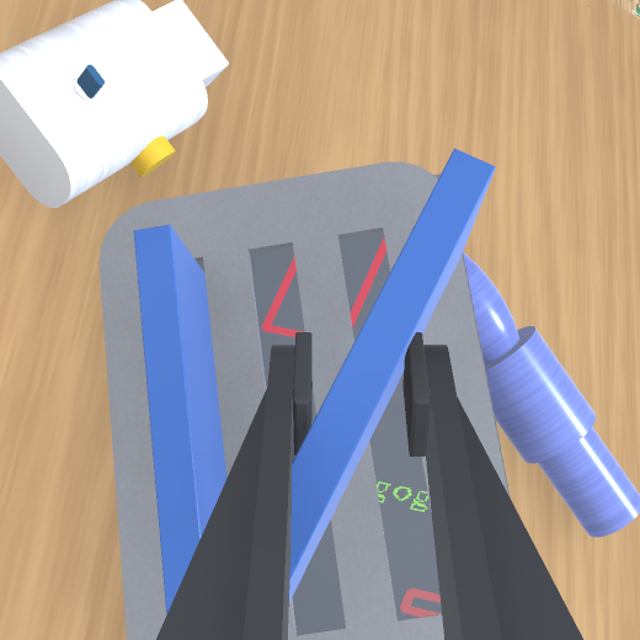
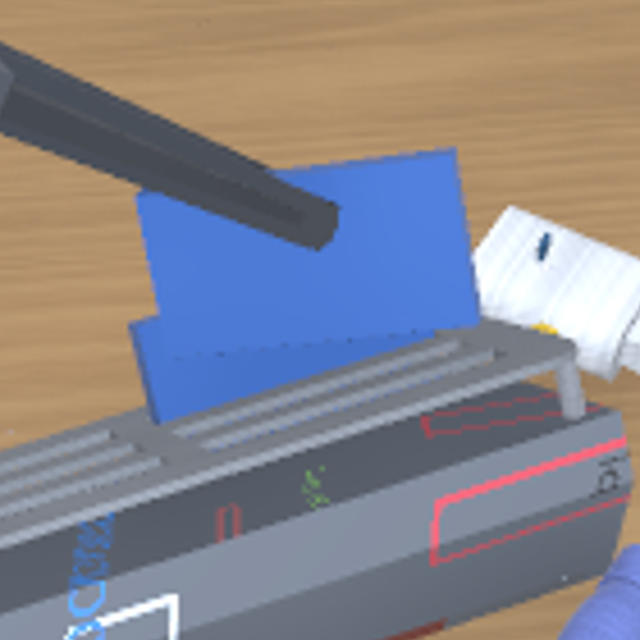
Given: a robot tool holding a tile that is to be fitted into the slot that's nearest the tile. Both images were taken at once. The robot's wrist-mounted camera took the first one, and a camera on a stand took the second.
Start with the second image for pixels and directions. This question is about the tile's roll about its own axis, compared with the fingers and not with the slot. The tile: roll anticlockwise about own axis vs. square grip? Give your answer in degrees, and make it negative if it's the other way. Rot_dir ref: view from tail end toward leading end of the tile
-27
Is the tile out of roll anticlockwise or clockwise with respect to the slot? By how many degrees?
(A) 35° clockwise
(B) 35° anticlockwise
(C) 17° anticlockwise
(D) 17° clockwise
A
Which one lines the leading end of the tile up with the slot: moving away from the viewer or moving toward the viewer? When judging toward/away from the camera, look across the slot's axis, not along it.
Toward
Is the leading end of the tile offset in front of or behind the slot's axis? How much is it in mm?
4 mm behind
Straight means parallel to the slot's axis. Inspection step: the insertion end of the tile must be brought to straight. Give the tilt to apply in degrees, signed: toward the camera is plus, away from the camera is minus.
5°
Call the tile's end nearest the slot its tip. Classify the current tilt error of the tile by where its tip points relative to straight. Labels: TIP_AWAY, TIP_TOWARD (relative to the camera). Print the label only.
TIP_AWAY
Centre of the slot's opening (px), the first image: (389, 412)
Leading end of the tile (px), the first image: (359, 417)
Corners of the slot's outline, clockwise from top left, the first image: (337, 234), (382, 227), (448, 613), (397, 621)
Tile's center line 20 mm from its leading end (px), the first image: (363, 394)
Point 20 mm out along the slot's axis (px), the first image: (386, 393)
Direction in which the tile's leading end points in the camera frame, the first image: [0.00, 0.32, 0.95]
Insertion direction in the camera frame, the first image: [0.09, 0.30, 0.95]
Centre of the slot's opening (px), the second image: (354, 399)
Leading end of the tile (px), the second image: (322, 338)
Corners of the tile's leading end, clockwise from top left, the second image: (174, 349), (482, 316), (478, 326), (167, 359)
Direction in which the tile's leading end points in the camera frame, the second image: [0.21, 0.93, 0.32]
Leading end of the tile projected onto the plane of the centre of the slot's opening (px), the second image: (336, 398)
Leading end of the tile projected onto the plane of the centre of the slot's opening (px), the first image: (363, 428)
